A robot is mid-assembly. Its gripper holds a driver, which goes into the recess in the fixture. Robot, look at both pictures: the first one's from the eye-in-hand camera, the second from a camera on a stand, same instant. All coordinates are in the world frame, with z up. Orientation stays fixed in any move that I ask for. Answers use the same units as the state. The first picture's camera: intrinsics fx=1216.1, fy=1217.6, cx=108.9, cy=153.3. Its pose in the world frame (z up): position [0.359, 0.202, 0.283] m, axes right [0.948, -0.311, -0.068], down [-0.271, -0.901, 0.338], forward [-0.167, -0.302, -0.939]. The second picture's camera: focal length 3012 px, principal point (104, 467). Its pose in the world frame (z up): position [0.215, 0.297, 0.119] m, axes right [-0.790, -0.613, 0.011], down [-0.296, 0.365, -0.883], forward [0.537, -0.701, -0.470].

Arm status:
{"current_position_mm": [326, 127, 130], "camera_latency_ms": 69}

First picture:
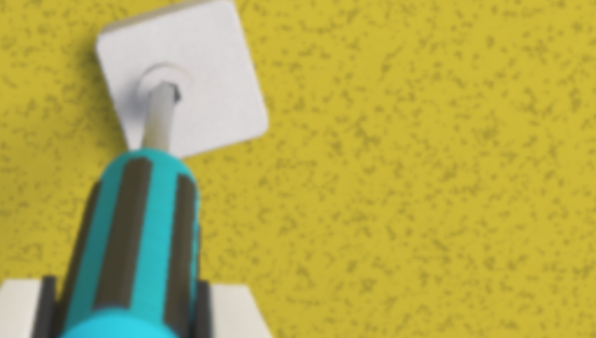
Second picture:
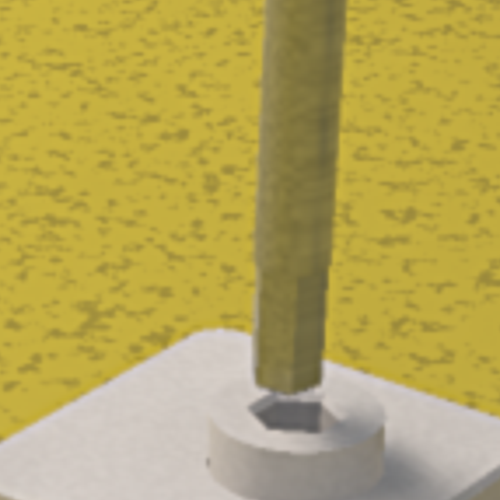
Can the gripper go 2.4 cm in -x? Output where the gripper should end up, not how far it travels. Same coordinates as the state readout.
[302, 127, 130]

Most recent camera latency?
69 ms
